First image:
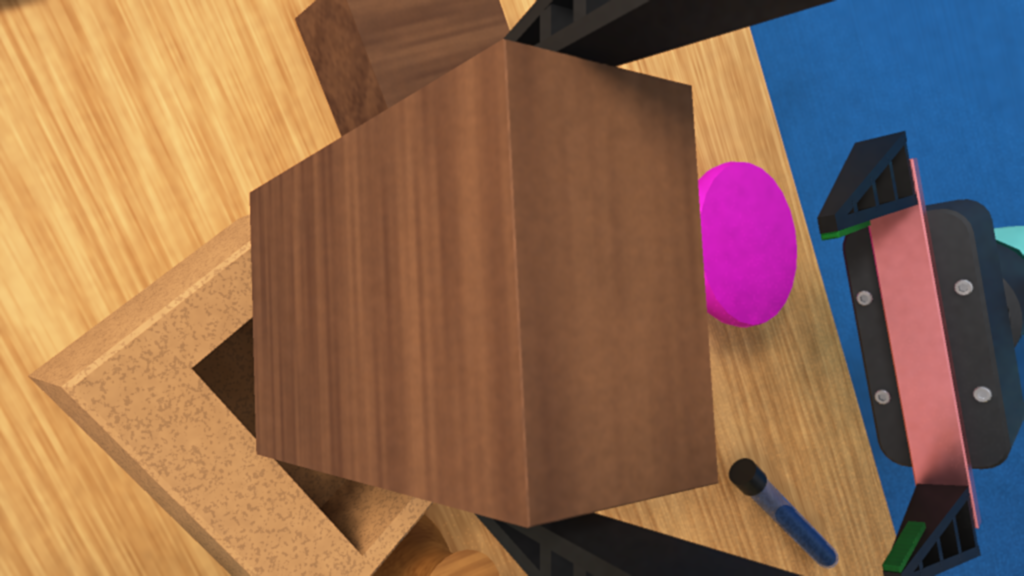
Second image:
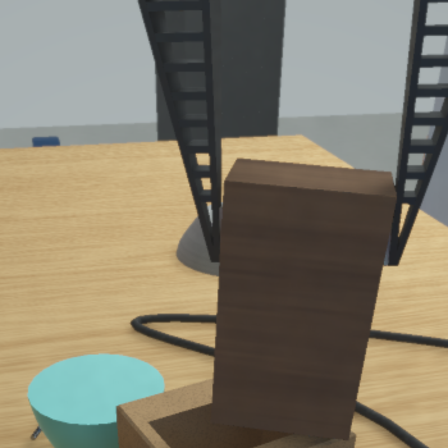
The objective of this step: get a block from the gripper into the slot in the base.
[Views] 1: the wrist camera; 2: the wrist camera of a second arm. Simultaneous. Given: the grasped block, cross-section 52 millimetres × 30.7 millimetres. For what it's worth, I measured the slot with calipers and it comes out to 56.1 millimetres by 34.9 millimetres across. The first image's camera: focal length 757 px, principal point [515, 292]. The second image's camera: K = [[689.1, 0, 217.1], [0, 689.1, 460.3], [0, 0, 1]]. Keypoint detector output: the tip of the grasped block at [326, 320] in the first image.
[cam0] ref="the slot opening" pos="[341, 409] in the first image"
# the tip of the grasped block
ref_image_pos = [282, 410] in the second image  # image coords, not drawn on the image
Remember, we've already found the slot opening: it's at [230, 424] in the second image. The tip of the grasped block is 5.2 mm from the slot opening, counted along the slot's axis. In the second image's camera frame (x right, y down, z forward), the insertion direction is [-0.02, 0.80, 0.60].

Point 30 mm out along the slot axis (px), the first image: [410, 419]
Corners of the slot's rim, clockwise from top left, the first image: [191, 368], [320, 259], [461, 441], [362, 556]
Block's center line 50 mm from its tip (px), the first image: [450, 303]
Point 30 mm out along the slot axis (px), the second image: [233, 357]
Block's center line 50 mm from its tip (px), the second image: [297, 289]
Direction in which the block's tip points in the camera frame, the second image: [-0.05, 0.81, 0.59]
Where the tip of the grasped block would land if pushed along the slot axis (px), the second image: [281, 421]
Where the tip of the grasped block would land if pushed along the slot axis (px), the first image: [316, 320]

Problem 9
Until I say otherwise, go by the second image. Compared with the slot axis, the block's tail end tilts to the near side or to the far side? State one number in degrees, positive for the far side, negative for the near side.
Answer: 1

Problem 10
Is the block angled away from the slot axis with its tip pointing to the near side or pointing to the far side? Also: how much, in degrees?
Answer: Near side, 1 deg

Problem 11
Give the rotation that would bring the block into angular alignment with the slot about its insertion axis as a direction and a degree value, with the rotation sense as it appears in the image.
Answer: anticlockwise 39 deg

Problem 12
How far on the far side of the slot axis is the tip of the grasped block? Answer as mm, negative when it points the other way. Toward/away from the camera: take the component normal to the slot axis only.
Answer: 4.0

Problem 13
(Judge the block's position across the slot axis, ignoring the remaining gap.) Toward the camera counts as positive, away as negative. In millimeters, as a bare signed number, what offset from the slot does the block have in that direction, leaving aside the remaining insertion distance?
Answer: -4.0

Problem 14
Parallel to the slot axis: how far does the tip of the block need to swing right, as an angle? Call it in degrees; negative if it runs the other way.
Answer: 2
